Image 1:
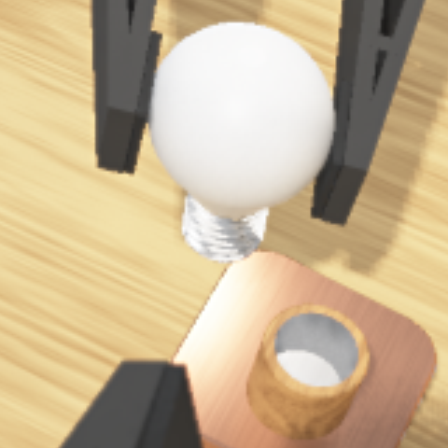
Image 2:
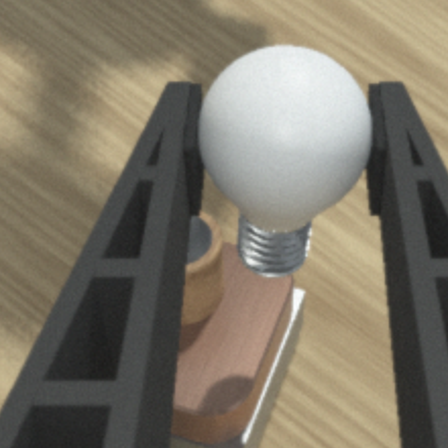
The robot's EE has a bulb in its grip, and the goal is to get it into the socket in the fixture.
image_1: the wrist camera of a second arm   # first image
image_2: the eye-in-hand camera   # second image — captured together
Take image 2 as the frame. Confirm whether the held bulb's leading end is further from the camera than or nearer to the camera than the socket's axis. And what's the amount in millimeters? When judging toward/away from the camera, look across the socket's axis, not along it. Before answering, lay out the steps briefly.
Image 2: leading end at x=271, y=251, socket at x=176, y=238
Image 1: leading end at x=222, y=232, socket at x=316, y=349
Let g be the gap along the axis, d the offset away from image 2's camera, and s the offset to the right in image 2
s ≈ 19.2 mm
In image 2 it looks -4.6 mm out along the axis: 0.67 g + 0.74 d - 0.06 s = -4.6
In image 1 it looks 12.5 mm out along the axis: 0.54 g - 0.8 d - 0.27 s = 12.5
Solving: g = 11.0 mm, d = -14.7 mm
Answer: 14.7 mm nearer

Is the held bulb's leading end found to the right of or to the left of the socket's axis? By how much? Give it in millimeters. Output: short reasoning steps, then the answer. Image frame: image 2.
Leading end at x=271, y=251, socket at x=176, y=238
Gap along the axis ≈ 11.1 mm
Pushed straight in, it lands at x=271, y=287
Its miss has a component of 92.7 px to the right
Scale that way ≈ 4.81 px/mm
Offset = 92.7 / 4.81 = 19.3 mm
Answer: 19.3 mm right

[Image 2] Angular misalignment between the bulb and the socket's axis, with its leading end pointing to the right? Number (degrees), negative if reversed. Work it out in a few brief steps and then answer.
Leading end at x=271, y=251
30 mm back along its center line: x=284, y=139
If it were straight, that would be at x=272, y=136
The difference has a component of 11.1 px to the right
At about 5.82 px/mm, that's 11.1 / 5.82 = 1.9 mm
Its rear end leans asin(1.9 / 30) = 4° that way, so its leading end points to the left
Answer: -4
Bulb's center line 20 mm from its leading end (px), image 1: x=234, y=162
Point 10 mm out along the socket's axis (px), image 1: x=328, y=321
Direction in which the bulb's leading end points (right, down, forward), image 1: [-0.28, 0.47, 0.84]
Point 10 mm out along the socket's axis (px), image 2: x=173, y=206
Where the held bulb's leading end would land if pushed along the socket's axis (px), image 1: x=212, y=266
